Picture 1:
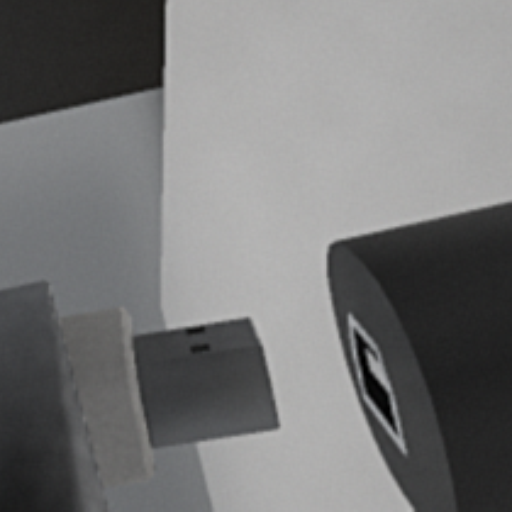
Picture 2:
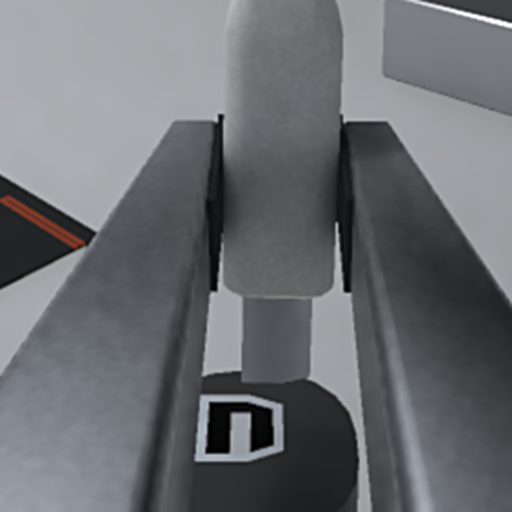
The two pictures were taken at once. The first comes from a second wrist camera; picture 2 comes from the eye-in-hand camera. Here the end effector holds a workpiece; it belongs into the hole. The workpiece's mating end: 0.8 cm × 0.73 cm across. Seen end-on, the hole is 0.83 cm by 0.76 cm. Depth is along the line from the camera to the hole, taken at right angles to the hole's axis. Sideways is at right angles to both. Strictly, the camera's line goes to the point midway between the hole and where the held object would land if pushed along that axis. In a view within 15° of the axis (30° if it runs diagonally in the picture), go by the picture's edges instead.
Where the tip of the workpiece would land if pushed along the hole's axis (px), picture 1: [370, 343]
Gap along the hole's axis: 10 mm
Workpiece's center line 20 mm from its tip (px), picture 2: [279, 196]
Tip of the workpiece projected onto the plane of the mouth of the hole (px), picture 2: [276, 437]
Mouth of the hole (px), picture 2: [240, 427]
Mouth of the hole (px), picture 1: [373, 376]
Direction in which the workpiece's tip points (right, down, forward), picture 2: [-0.02, 0.96, 0.26]
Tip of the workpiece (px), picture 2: [275, 362]
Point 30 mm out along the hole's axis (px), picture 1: [72, 444]

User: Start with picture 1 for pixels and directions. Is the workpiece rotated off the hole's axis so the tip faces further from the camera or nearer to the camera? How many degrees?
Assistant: 3.3 degrees nearer

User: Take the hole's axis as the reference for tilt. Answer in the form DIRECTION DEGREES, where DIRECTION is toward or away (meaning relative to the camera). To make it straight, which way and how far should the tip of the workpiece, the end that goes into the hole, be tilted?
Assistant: away 3.3
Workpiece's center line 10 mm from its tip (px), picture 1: [161, 383]

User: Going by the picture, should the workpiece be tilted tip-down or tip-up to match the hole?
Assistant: tip-up

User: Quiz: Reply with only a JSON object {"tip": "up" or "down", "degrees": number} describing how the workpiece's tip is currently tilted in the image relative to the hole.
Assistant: {"tip": "down", "degrees": 3.3}

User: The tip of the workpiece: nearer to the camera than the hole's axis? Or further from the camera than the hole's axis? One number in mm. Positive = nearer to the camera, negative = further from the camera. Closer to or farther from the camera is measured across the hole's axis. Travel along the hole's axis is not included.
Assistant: 3

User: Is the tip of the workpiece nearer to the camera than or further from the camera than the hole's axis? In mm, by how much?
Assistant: 3 mm nearer
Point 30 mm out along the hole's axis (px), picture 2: [236, 198]
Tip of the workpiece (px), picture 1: [264, 367]

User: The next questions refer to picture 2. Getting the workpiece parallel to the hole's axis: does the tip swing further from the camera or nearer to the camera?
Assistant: Further

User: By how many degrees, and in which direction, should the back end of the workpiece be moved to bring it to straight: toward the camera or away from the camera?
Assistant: 4.5°, toward the camera

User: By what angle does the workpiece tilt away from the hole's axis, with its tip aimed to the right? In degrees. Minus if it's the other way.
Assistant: -1.4

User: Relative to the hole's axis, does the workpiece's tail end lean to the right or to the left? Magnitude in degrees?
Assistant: 1.4 degrees right

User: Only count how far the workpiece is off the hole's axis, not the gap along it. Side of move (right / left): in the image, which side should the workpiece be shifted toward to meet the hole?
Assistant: Left

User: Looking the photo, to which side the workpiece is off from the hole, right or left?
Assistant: Right
